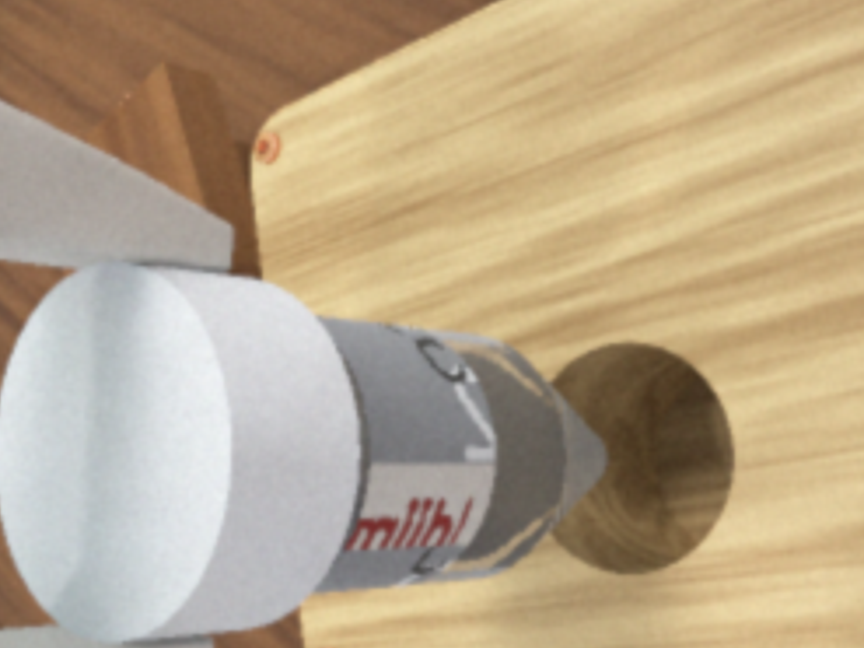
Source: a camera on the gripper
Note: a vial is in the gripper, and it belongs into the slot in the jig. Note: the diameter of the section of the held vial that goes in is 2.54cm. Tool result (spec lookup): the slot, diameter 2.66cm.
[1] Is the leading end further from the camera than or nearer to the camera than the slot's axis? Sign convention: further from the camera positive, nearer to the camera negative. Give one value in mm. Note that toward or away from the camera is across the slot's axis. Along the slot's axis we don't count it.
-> 4
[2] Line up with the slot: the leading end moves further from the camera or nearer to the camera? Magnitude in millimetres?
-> 4 mm nearer
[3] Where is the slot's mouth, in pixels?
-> (623, 458)
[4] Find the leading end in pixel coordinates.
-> (582, 458)
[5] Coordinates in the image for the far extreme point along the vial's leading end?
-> (558, 458)
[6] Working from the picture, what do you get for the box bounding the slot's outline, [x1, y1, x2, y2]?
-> [524, 342, 734, 574]
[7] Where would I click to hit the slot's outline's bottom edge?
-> (621, 574)
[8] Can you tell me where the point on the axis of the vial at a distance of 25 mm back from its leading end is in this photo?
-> (447, 456)
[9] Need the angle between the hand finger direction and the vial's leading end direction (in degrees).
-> 0
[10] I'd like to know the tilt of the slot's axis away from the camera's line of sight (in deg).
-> 31
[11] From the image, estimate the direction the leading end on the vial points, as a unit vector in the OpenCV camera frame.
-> [0.74, 0.02, 0.67]
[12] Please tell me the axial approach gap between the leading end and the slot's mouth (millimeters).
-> 3
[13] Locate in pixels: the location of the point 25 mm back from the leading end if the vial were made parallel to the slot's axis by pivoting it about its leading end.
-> (447, 456)
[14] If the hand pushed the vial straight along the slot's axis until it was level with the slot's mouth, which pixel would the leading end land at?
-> (595, 458)
